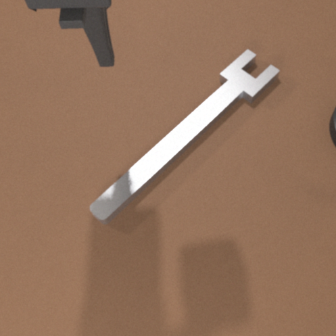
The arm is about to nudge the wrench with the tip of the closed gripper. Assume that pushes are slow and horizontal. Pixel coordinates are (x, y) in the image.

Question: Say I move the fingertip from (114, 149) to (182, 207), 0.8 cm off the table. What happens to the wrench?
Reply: It slides, and turns counterclockwise by about 30° (seen from above).
